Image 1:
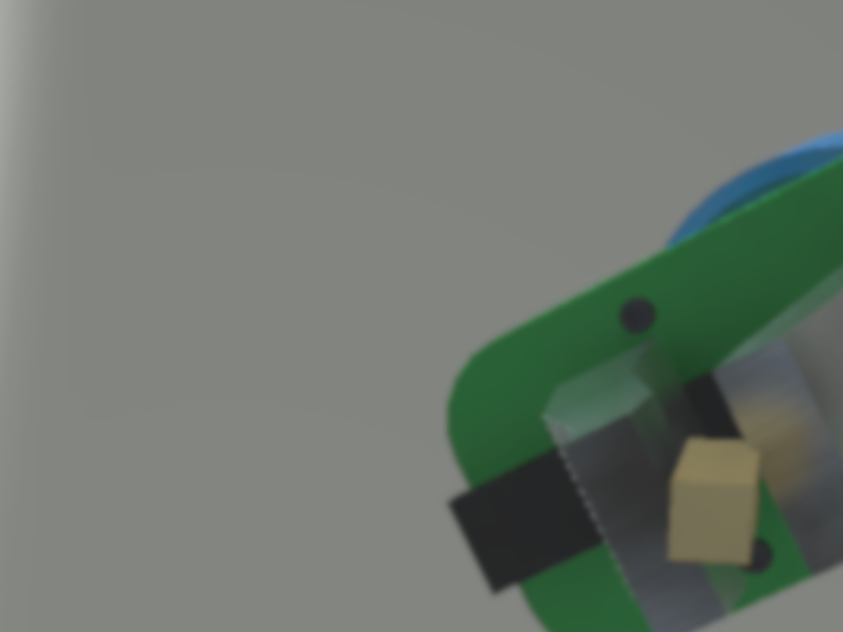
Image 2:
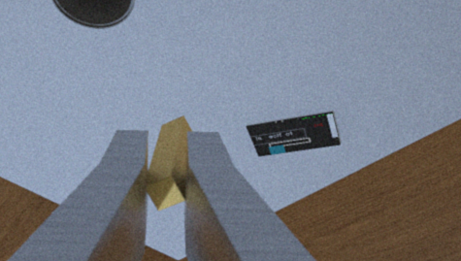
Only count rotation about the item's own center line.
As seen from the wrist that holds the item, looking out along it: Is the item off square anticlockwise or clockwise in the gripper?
anticlockwise
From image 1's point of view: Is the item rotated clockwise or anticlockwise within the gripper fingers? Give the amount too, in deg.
clockwise, 29 degrees
